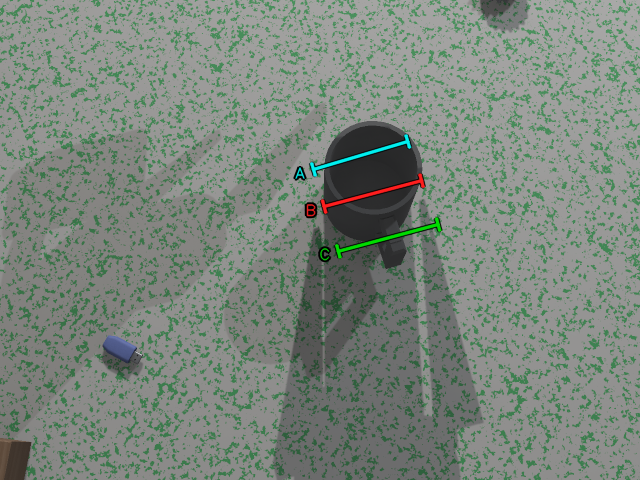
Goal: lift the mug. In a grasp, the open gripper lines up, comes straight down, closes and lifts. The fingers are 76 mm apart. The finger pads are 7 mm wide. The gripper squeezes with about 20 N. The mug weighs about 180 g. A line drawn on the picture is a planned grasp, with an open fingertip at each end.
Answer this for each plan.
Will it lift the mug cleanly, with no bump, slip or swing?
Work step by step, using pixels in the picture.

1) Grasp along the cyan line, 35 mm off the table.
Open fingertips: (313, 169) and (407, 141)
Way in: clear.
The fingers overlap it by 47 mm from their tips.
They meet a corner or a slope.
That's too steep for friction to hold.
Answer: No.
